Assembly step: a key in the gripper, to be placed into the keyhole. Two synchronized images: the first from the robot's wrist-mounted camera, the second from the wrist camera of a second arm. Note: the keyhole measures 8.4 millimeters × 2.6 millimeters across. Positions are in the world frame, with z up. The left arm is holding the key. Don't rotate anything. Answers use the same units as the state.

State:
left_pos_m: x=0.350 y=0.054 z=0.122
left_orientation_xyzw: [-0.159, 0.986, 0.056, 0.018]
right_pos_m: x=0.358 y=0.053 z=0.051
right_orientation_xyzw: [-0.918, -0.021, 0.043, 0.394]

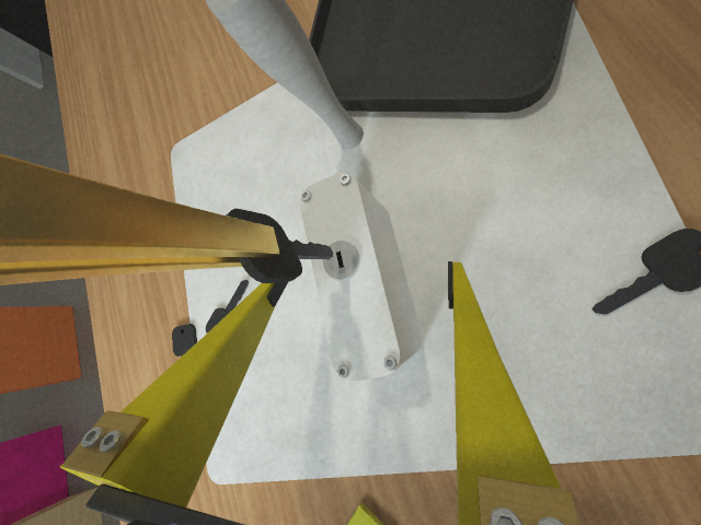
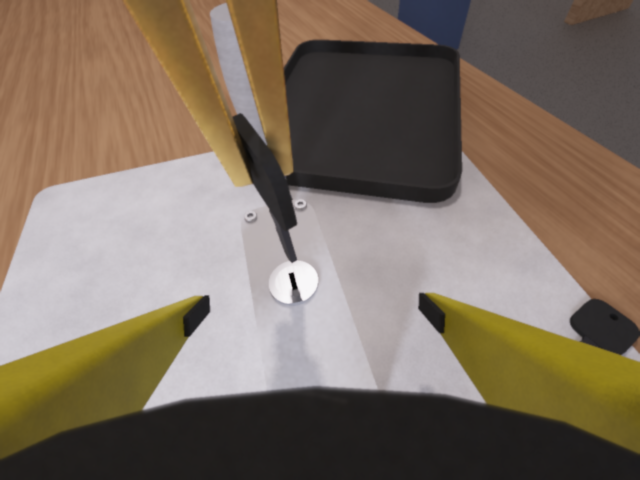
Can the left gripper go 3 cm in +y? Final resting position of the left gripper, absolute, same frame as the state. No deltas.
x=0.350 y=0.084 z=0.122
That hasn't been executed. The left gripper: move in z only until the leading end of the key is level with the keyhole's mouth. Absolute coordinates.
x=0.350 y=0.054 z=0.109
